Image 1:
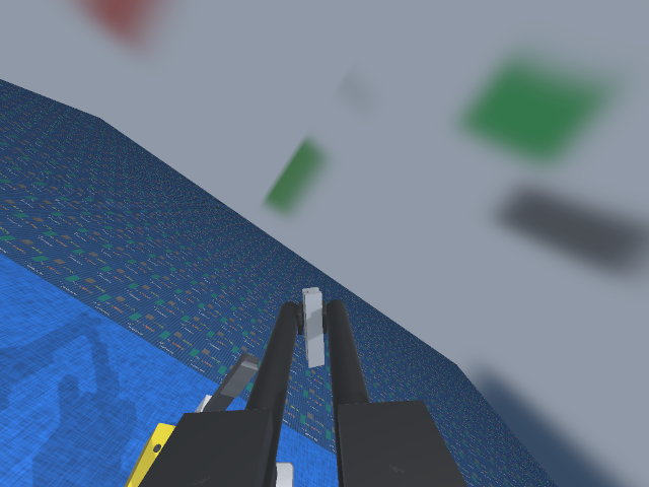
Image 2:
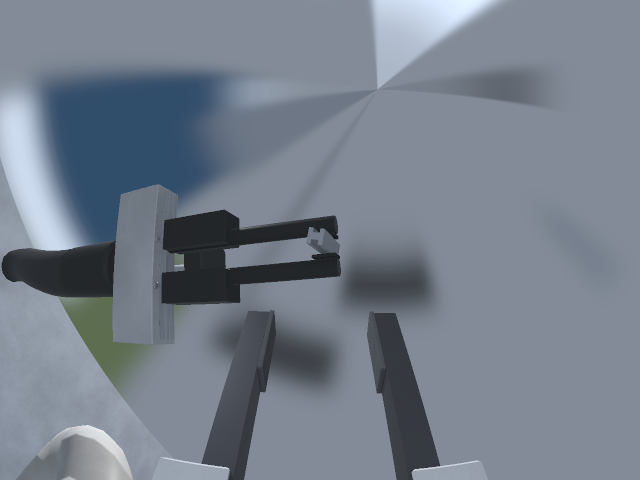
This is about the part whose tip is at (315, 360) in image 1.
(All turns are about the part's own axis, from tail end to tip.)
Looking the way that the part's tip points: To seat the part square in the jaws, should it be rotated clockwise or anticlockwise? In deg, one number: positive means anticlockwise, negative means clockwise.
-13.8
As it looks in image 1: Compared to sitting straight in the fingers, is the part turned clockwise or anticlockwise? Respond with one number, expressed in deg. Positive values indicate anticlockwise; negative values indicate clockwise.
13.8
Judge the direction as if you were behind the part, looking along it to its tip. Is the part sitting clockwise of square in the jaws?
no
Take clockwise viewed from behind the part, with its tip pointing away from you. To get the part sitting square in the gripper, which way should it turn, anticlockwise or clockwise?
clockwise
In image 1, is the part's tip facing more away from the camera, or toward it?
away
